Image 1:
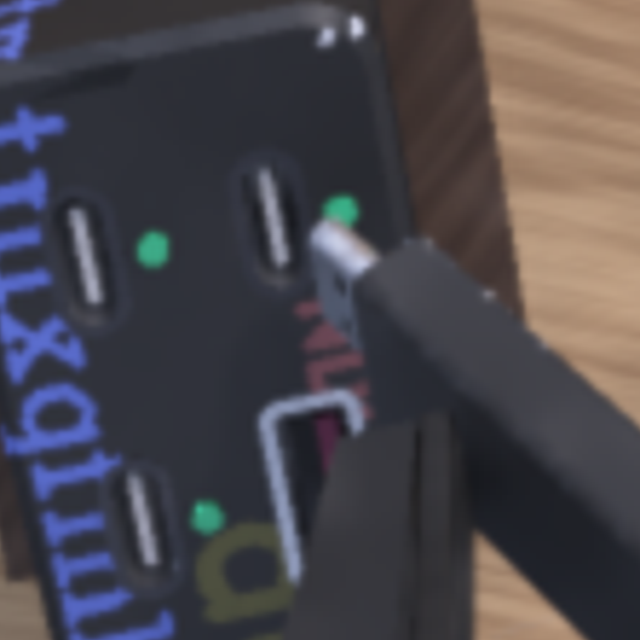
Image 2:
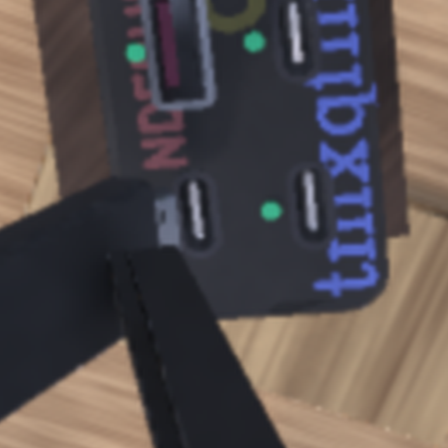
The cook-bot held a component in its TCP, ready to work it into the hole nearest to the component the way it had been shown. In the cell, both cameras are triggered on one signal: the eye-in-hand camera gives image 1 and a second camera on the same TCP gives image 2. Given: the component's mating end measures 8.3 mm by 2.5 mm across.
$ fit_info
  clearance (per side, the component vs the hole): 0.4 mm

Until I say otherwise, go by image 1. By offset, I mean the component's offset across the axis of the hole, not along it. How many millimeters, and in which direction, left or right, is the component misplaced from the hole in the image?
3.3 mm, right

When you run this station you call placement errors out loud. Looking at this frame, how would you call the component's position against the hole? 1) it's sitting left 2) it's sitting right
2

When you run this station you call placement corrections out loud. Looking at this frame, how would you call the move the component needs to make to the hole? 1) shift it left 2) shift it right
1

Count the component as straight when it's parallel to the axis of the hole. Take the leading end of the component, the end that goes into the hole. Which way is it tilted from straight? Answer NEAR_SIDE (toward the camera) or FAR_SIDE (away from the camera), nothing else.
NEAR_SIDE

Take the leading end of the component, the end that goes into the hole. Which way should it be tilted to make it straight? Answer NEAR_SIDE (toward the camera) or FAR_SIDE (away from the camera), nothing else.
FAR_SIDE

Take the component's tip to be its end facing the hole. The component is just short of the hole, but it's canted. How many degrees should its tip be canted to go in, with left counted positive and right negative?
-31.6°

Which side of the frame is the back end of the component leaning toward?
Right

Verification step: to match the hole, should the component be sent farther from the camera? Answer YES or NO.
NO
